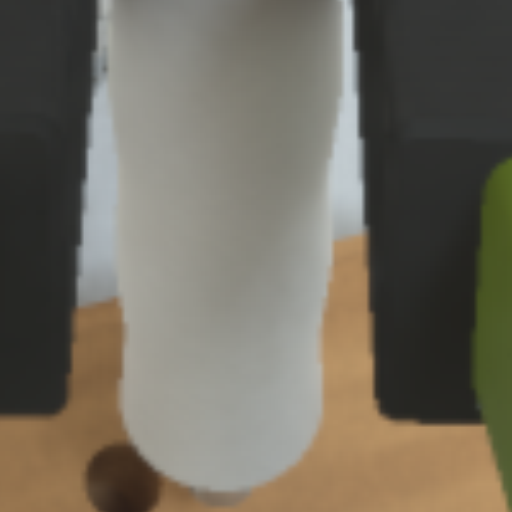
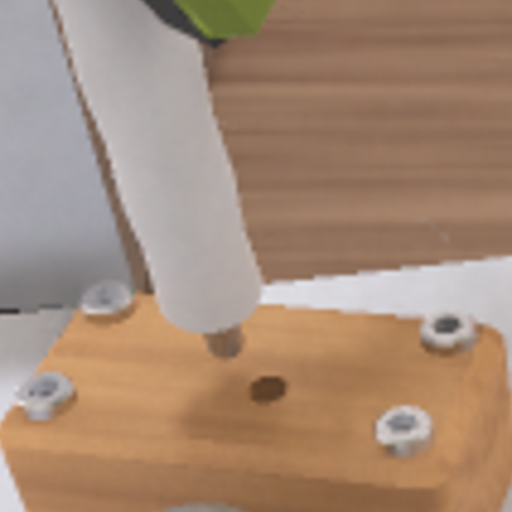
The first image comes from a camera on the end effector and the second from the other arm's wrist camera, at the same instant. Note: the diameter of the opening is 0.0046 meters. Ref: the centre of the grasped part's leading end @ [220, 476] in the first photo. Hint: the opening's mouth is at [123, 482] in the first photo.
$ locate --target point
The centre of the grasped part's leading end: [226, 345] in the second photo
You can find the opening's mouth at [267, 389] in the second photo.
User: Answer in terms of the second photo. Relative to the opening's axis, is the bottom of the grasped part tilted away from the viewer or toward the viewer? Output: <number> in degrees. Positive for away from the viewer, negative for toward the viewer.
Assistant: 16
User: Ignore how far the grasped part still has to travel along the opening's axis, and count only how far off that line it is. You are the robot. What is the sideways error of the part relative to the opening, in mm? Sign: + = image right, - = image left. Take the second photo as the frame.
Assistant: -3.0 mm
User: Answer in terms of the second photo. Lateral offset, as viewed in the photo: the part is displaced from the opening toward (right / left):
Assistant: Left
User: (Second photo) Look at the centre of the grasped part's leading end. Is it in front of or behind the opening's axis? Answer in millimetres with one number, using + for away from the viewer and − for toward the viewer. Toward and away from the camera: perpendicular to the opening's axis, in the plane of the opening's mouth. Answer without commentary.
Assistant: 3.9
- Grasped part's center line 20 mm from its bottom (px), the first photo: [222, 297]
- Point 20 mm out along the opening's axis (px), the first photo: [189, 386]
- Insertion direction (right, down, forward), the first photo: [-0.18, 0.45, 0.87]
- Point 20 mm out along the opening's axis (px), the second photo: [228, 232]
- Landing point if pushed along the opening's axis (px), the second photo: [234, 374]
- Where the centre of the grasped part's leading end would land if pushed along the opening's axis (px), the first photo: [207, 494]
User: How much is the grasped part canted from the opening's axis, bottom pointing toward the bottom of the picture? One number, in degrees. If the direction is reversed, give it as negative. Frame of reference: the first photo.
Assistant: 12
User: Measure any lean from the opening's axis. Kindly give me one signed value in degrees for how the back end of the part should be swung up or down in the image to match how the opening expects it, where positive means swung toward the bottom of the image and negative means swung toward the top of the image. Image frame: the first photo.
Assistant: +12°
